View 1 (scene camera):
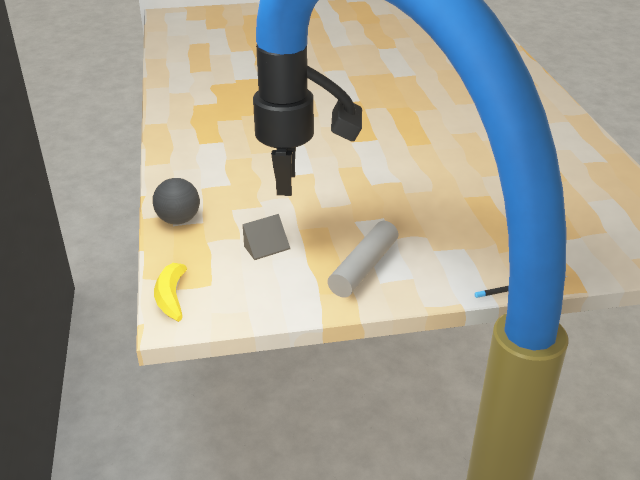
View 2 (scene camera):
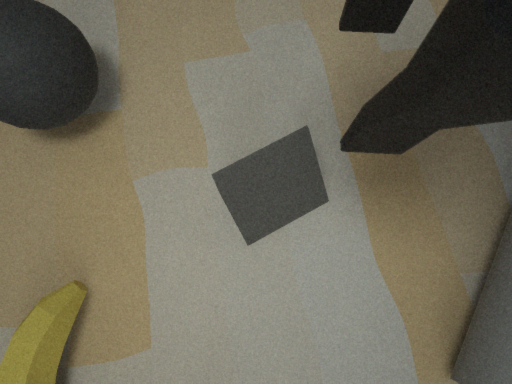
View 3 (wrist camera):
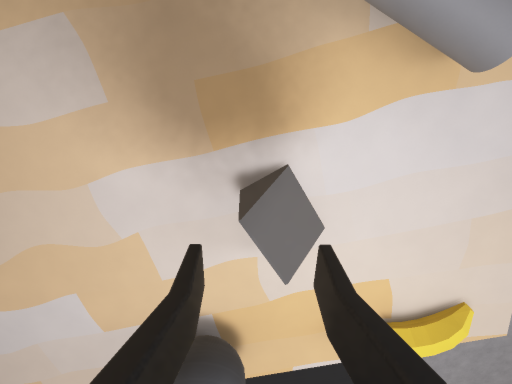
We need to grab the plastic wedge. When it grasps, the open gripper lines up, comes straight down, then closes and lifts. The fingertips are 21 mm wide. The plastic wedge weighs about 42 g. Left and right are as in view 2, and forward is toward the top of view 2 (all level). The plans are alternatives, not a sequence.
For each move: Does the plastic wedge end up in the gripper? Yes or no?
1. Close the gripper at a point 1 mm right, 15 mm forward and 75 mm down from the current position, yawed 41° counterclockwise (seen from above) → No
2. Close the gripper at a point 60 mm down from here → No
